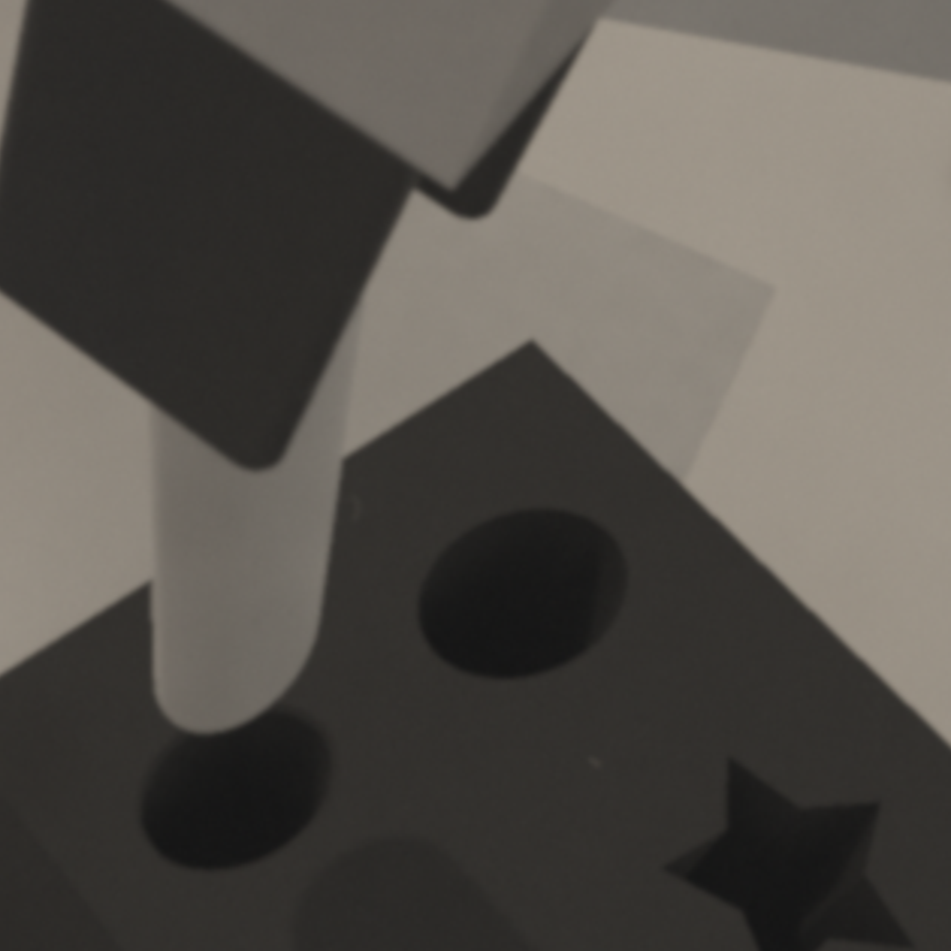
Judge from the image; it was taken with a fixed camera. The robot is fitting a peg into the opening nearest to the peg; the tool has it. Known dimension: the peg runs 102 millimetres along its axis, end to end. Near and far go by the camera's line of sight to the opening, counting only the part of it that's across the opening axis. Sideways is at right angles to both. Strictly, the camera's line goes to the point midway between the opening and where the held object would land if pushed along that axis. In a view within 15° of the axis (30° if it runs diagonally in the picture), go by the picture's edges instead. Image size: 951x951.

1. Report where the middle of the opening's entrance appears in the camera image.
[238, 786]
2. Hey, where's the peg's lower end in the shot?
[237, 645]
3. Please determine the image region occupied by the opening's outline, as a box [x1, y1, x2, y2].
[142, 707, 333, 867]
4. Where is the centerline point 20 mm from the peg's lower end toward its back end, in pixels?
[242, 558]
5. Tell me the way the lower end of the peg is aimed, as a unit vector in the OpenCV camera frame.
[0.11, 0.46, 0.88]
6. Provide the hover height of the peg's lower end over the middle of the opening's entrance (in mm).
26
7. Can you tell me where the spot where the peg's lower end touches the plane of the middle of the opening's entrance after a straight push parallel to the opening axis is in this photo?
[198, 764]
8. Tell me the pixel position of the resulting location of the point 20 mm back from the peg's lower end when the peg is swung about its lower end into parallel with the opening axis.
[272, 538]
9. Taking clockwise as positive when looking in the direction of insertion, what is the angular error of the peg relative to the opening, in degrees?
-16°
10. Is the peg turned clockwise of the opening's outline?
No.
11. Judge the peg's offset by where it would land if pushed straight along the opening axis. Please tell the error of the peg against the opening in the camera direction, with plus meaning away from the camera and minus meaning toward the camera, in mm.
+1 mm
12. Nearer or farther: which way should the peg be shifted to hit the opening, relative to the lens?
Nearer
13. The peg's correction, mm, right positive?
5 mm
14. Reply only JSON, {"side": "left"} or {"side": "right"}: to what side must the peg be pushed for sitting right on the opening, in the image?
{"side": "right"}
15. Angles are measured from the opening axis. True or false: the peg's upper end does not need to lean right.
false
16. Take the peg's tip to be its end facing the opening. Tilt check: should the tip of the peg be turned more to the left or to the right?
left
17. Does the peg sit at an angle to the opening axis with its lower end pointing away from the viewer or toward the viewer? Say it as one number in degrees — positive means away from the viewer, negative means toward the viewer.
8
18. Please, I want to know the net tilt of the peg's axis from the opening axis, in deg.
10
